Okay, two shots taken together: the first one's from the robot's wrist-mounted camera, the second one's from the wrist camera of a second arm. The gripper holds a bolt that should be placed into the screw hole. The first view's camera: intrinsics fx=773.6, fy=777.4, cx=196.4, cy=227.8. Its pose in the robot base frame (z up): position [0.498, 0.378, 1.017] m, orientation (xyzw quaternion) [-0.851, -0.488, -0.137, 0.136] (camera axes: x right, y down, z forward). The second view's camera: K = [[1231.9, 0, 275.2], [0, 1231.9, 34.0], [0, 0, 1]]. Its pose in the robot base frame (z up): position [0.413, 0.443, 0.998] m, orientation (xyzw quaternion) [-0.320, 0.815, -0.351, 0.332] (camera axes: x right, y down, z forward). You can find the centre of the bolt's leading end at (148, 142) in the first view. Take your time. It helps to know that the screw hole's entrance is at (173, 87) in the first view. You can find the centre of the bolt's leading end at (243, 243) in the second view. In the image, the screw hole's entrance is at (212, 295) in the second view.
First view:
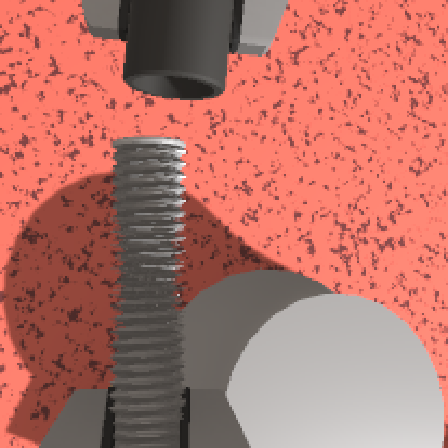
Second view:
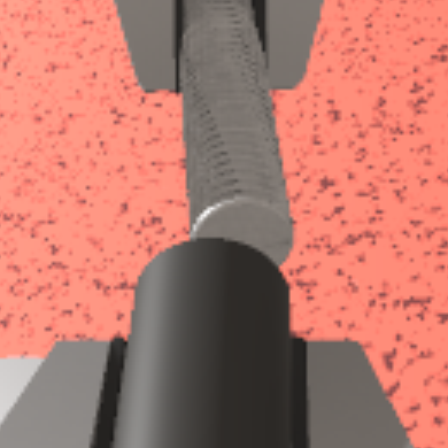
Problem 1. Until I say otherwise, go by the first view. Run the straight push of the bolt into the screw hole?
No. Swing the bolt's back end 6° left, pivoting on its tip. Move the bolt 2.5 mm right. Then push it straight in.

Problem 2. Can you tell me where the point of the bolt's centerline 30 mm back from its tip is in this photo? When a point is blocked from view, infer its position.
(148, 376)

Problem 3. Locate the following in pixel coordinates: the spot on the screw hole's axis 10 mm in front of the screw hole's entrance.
(165, 163)

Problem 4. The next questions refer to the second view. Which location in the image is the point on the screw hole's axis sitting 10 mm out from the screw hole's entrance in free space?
(217, 222)

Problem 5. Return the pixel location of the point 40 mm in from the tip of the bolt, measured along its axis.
(217, 29)

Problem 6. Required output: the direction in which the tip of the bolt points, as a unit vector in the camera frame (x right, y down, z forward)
[0.10, 0.50, -0.86]

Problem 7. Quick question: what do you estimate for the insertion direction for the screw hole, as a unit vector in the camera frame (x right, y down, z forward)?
[0.00, 0.50, -0.86]

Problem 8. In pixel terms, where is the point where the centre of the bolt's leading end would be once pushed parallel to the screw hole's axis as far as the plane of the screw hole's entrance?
(241, 298)

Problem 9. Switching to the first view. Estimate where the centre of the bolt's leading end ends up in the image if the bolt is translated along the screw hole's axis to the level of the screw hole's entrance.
(154, 86)

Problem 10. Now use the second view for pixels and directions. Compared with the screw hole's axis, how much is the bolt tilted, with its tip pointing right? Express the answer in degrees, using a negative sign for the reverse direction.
6

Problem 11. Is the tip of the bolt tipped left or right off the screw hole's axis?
right

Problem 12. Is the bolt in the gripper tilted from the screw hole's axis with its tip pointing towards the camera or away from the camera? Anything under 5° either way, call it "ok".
ok
